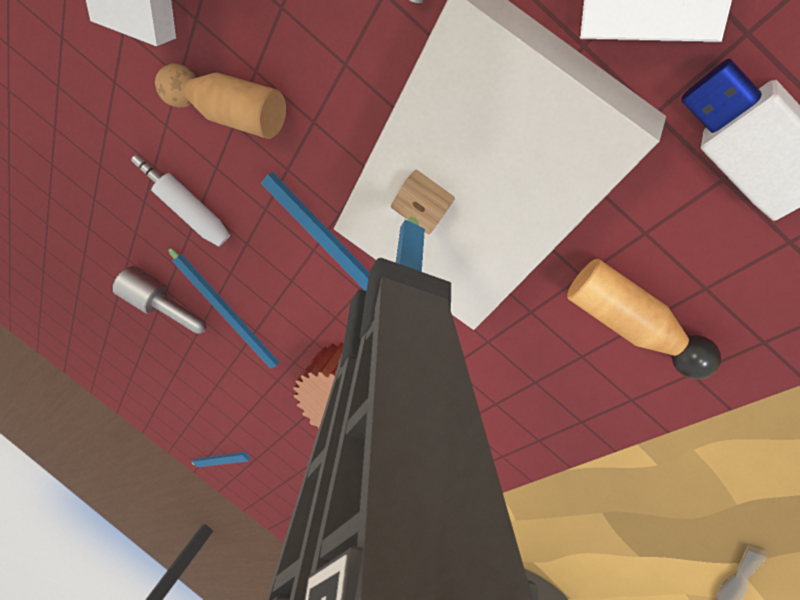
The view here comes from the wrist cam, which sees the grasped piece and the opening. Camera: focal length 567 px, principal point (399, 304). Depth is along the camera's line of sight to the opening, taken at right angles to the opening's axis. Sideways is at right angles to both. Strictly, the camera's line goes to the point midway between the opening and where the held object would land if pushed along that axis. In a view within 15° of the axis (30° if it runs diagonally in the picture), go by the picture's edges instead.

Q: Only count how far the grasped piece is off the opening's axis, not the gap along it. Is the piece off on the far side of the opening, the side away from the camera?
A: No
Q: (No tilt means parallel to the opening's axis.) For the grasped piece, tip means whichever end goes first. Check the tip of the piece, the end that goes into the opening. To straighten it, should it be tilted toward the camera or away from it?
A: Toward the camera
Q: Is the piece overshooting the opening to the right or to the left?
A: right
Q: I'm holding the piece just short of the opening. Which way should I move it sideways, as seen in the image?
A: Left.
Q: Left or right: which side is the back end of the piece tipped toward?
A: Right
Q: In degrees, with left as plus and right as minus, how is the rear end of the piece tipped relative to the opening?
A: -17°
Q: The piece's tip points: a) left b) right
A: a
